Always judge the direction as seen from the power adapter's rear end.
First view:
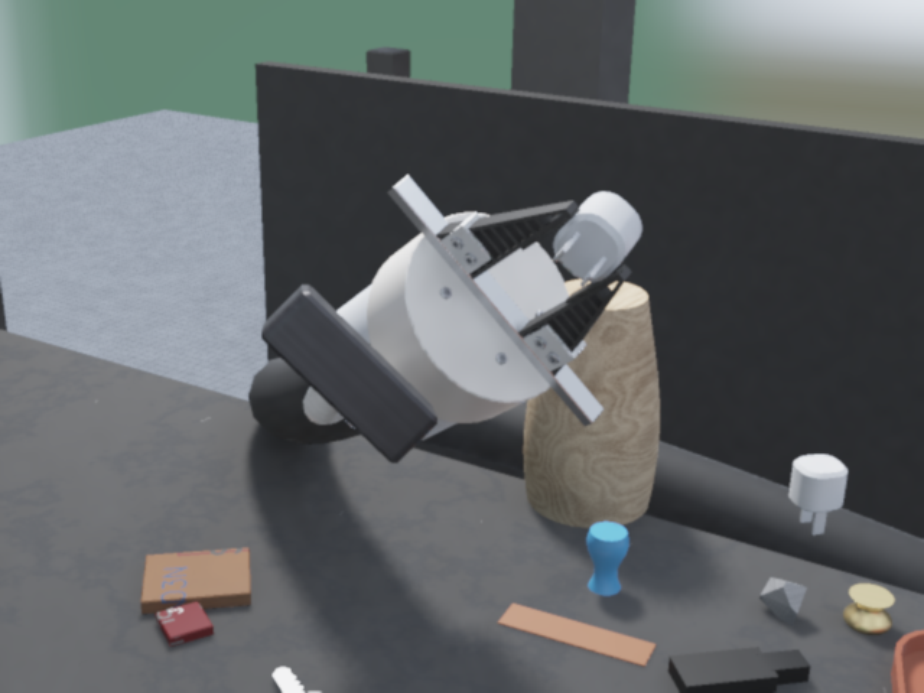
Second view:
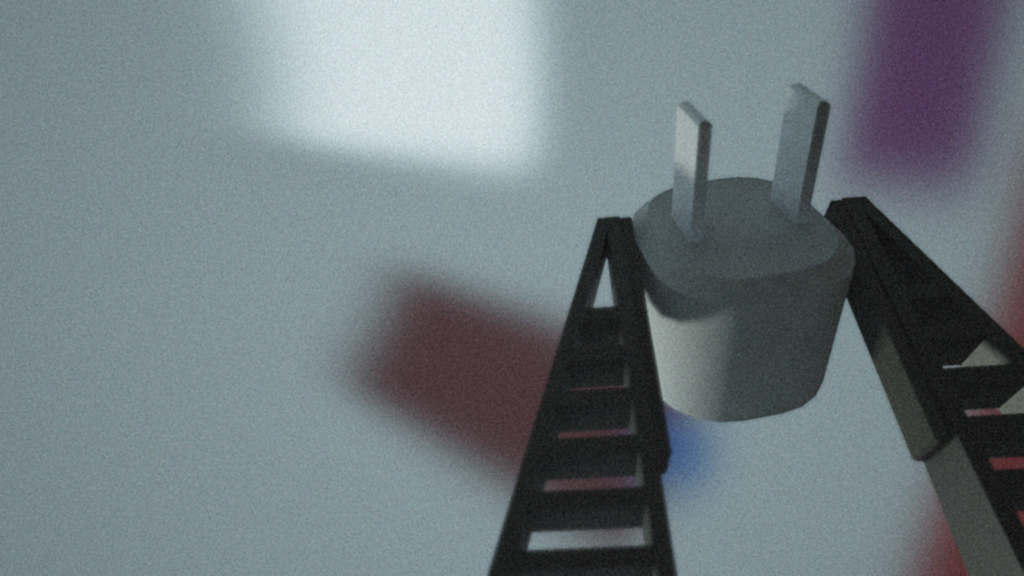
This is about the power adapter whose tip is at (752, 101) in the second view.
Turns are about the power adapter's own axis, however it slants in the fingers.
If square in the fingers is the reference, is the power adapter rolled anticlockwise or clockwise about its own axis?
clockwise
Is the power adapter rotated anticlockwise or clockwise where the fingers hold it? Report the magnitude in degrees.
clockwise, 9.0°
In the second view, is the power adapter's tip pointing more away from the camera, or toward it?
toward
